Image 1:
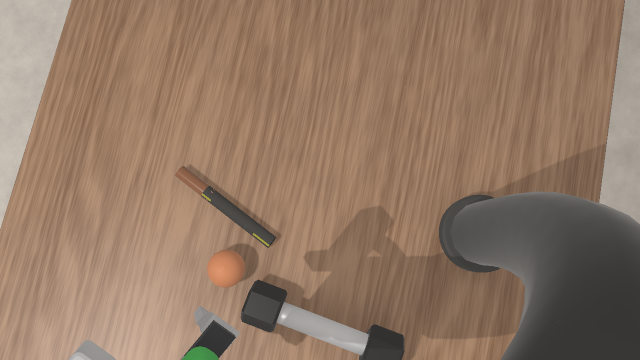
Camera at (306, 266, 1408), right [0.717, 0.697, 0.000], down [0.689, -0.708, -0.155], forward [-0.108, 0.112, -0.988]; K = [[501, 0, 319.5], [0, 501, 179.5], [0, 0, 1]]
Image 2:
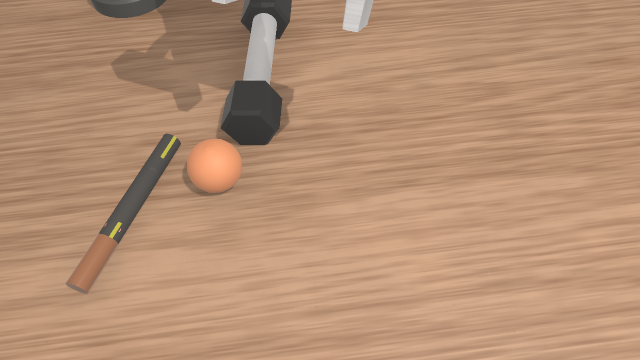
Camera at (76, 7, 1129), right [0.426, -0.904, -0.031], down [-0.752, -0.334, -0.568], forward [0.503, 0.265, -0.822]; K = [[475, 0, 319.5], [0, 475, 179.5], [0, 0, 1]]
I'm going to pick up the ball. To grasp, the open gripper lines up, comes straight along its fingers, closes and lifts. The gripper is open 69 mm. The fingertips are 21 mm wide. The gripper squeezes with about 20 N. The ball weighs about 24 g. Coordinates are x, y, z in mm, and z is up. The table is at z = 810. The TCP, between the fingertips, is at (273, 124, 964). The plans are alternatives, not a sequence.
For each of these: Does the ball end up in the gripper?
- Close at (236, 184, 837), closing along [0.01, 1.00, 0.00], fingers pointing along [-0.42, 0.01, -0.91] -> Yes.
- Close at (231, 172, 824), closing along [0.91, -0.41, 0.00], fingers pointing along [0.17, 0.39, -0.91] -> Yes.
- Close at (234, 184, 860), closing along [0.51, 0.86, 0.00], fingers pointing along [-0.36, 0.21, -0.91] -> No.
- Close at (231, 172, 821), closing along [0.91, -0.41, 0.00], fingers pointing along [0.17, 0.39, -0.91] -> Yes.
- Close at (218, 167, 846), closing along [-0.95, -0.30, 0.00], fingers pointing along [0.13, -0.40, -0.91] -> No.
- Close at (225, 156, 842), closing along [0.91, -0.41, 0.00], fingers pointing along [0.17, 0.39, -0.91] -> No.
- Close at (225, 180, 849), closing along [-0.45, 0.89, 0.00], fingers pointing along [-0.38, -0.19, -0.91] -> No.
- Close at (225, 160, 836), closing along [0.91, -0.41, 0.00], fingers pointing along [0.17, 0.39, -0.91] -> No.
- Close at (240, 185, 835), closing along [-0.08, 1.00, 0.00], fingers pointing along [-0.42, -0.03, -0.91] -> Yes.
